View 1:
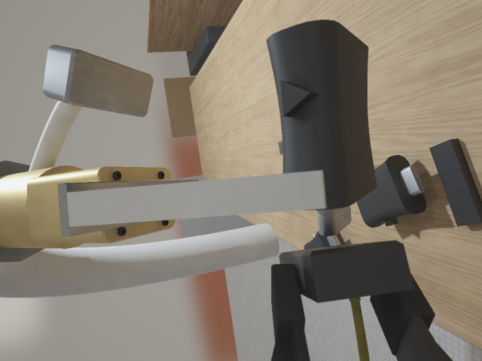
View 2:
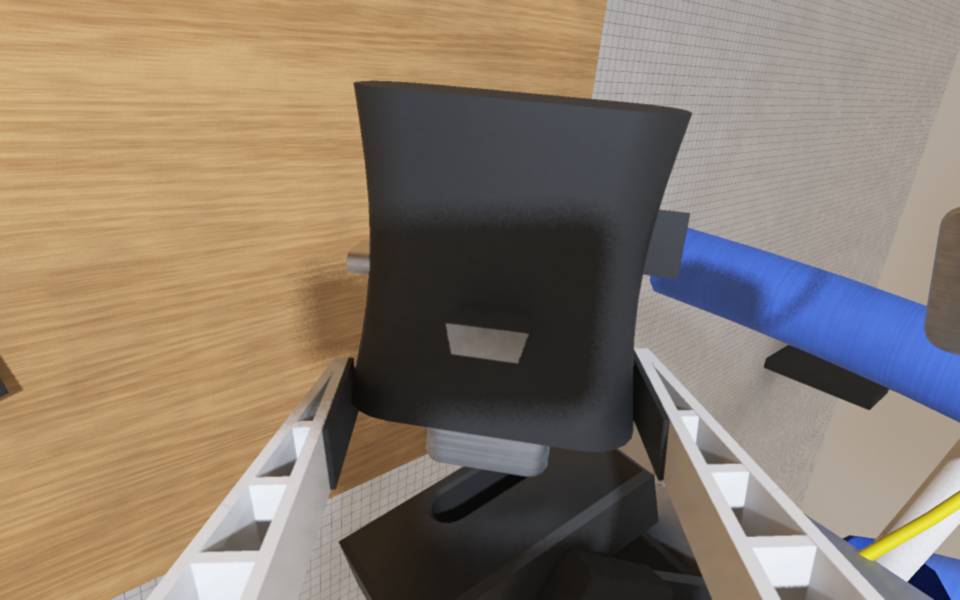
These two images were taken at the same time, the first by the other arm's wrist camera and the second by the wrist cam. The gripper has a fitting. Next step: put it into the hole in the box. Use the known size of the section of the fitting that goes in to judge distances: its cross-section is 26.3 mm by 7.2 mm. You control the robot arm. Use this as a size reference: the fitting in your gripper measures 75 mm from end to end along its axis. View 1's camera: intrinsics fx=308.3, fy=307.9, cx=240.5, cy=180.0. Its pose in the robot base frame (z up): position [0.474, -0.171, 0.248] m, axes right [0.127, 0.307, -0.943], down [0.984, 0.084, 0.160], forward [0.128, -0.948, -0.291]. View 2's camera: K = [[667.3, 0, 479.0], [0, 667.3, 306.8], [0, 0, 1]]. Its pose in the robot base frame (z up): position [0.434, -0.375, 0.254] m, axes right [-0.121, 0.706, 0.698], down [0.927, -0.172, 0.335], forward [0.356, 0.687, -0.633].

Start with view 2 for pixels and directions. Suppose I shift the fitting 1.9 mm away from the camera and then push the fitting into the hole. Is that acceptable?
No. Swing the fitting's tail end 17° left and 7° toward the camera, pivoting on its tip. Roll it 41° counterclockwise, as seen from its tail end. Then make that move, and slide it straight in.
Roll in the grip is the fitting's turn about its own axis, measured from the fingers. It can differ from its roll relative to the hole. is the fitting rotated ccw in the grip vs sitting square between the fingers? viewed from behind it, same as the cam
no
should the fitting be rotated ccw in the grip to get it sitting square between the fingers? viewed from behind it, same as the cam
yes
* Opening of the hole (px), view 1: (344, 245)
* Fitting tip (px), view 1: (336, 227)
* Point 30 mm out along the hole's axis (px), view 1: (330, 176)
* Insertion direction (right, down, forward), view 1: [0.12, 0.97, -0.23]
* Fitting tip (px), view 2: (485, 460)
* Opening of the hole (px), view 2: (487, 480)
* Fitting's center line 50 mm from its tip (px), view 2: (507, 234)
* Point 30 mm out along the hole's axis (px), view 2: (458, 373)
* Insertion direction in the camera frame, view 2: [0.20, 0.84, 0.50]
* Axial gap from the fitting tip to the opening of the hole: 7.6 mm
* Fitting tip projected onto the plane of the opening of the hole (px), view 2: (492, 485)
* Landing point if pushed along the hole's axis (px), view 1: (339, 246)
